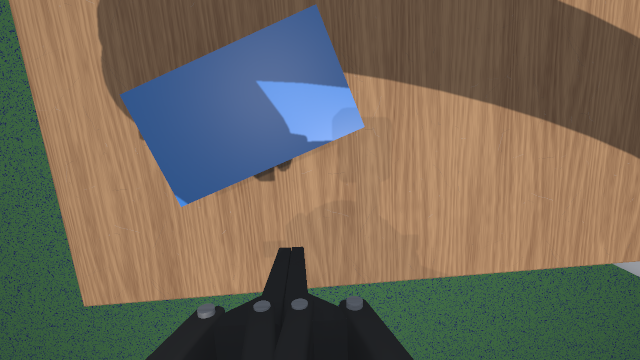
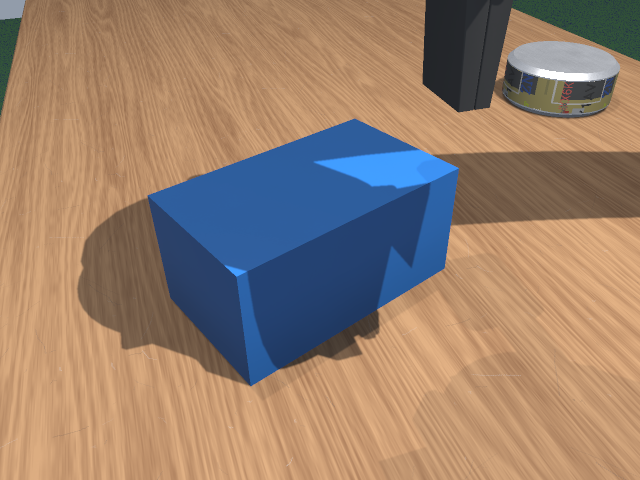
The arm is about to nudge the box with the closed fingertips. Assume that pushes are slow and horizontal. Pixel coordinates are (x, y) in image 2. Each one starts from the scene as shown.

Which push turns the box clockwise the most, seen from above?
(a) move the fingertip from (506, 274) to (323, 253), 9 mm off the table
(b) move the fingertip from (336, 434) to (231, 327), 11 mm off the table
(b)

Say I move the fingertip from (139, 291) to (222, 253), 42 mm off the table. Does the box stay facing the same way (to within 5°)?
Yes.

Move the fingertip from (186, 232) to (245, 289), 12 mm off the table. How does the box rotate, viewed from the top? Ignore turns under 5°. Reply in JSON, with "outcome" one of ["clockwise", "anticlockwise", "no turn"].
{"outcome": "anticlockwise"}

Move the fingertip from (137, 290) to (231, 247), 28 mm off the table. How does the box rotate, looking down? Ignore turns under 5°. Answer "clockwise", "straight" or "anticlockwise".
clockwise

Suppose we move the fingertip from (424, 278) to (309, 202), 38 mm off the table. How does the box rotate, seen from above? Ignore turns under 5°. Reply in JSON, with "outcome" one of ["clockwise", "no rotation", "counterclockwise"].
{"outcome": "counterclockwise"}

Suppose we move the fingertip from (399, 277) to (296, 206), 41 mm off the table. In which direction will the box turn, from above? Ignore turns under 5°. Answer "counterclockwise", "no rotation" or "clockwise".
no rotation

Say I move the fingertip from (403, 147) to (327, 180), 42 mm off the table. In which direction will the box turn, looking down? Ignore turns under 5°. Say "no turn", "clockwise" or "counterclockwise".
counterclockwise

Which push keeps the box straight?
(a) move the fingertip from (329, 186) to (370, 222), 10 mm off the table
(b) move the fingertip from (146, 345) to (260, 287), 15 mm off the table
(b)
